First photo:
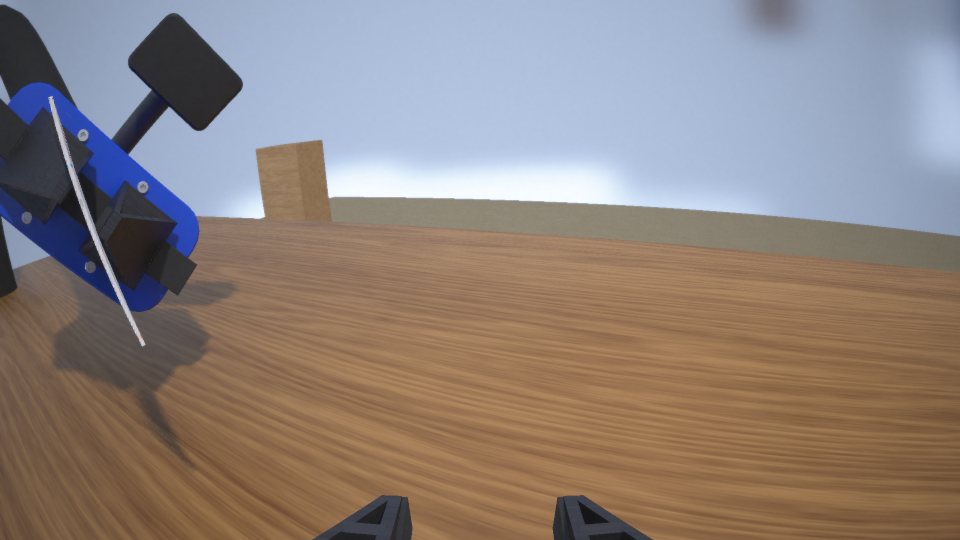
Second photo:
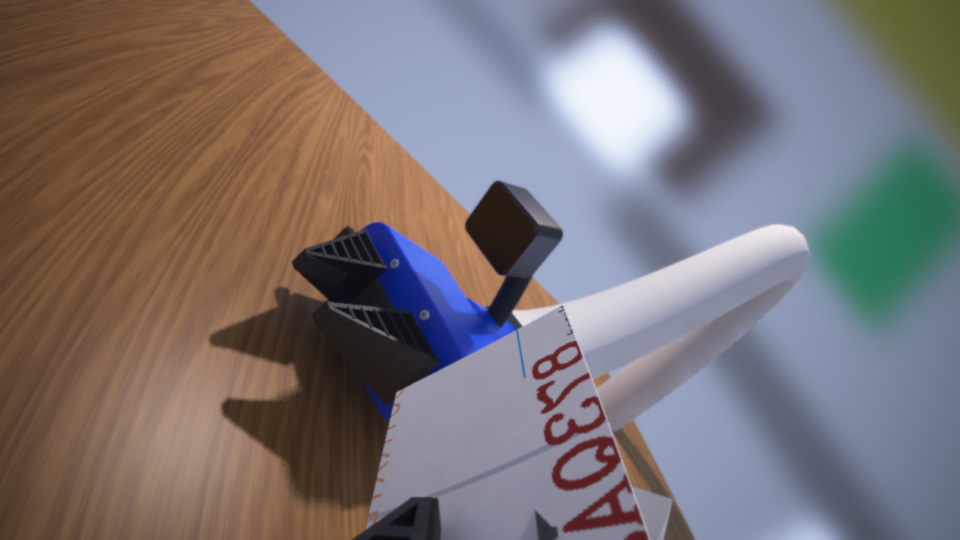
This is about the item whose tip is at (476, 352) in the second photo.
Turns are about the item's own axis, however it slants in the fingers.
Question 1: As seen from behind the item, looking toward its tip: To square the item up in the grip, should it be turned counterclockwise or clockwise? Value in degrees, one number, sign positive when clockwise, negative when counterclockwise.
31
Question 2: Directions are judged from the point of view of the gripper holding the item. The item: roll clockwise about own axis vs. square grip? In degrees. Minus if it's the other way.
-31
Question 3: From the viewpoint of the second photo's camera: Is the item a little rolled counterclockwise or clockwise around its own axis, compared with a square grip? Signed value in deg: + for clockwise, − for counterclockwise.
-31
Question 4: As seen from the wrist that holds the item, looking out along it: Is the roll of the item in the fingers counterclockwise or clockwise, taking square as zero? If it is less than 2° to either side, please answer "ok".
counterclockwise
